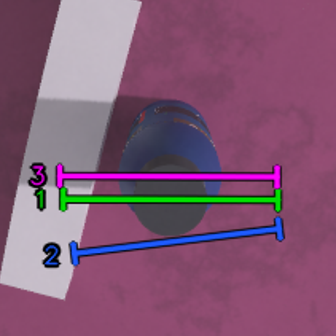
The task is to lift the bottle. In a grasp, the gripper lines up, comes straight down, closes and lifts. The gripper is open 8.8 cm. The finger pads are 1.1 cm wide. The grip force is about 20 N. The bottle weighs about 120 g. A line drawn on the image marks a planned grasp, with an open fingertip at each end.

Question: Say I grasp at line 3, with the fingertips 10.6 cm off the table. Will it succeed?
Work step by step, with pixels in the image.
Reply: Open fingertips: (59, 176) and (277, 176)
Way in: clear.
The fingers overlap it by 2.1 cm from their tips.
Width at the pads: 2.7 cm
Once gripped, the pads press on it about 5° from head-on.
Weight: about 120 g
Center of mass: (169, 160), 0.5 cm horizontally from the middle of where it's gripped
The pads can hold that.
Answer: Yes
